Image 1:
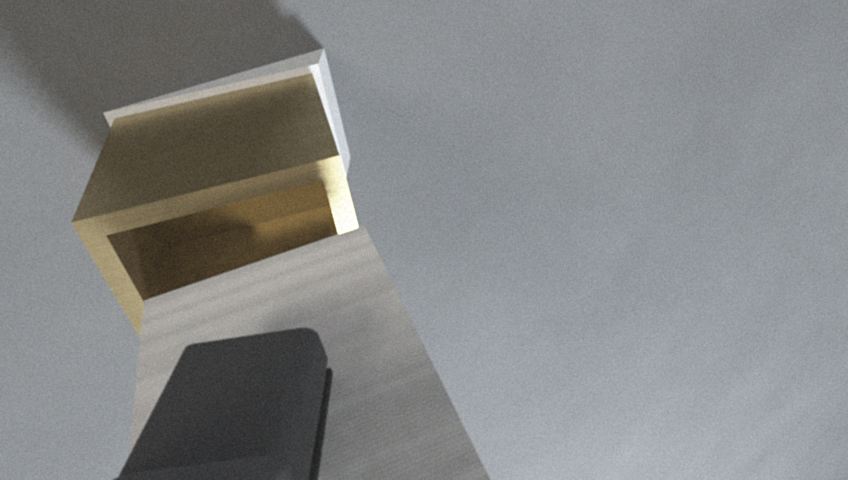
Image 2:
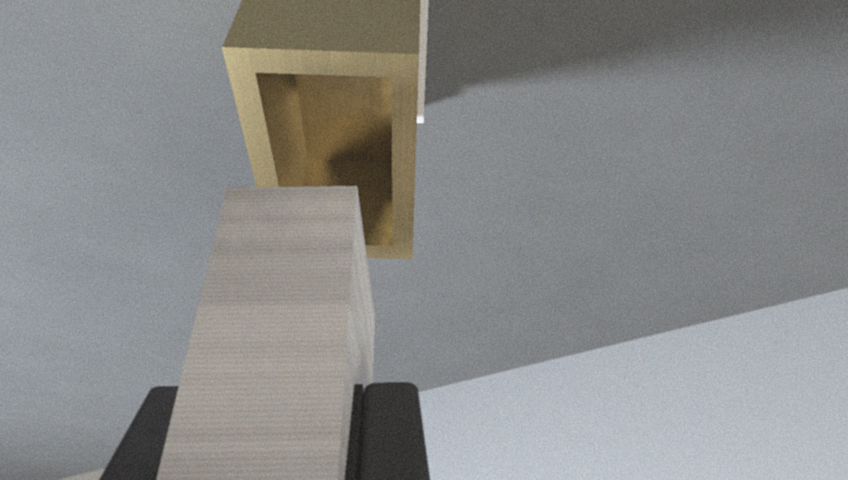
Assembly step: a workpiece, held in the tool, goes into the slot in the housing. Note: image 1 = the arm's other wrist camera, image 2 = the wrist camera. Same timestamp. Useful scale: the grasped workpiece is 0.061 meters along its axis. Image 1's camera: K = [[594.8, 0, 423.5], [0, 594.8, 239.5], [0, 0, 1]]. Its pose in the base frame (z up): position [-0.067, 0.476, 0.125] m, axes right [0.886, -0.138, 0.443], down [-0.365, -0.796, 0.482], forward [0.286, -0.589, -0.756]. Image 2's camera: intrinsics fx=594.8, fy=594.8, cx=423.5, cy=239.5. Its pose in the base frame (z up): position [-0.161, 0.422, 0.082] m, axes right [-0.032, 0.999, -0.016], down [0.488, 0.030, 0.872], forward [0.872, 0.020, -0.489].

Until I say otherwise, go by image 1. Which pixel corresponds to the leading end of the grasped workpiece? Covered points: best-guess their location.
(275, 300)
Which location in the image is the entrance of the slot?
(235, 251)
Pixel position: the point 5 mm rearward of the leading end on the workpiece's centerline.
(278, 316)
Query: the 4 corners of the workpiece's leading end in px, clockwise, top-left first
(149, 299), (360, 227), (382, 301), (192, 371)
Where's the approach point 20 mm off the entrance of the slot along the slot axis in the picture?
(235, 312)
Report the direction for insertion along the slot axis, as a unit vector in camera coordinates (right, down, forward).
[-0.26, -0.55, 0.80]
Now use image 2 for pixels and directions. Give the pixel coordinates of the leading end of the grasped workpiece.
(312, 259)
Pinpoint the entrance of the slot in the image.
(333, 171)
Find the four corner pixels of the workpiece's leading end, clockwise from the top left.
(232, 187), (353, 185), (371, 312), (281, 314)
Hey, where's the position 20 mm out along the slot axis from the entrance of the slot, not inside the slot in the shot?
(321, 252)
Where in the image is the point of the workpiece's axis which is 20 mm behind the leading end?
(300, 360)
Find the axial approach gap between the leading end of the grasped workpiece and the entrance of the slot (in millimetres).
16
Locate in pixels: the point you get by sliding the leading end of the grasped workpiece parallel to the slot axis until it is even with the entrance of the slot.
(323, 196)
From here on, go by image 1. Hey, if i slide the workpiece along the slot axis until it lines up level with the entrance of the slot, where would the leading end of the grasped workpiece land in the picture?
(270, 253)
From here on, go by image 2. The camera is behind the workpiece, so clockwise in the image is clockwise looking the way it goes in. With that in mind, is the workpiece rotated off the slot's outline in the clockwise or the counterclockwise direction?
It's rotated off in the counterclockwise direction.
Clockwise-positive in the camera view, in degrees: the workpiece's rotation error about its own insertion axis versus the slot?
-2°
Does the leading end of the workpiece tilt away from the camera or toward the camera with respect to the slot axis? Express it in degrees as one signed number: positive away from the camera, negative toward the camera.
-4
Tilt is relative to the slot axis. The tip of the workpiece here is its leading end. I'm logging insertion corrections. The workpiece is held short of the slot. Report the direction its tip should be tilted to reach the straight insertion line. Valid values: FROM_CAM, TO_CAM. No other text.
FROM_CAM
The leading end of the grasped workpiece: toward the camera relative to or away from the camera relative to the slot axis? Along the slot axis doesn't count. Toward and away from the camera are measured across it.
Away
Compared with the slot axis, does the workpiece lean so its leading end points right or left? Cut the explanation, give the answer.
Left
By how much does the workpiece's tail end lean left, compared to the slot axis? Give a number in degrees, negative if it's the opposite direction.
-2
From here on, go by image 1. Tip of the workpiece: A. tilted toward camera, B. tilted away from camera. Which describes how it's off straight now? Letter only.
B
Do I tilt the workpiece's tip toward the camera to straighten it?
Yes.
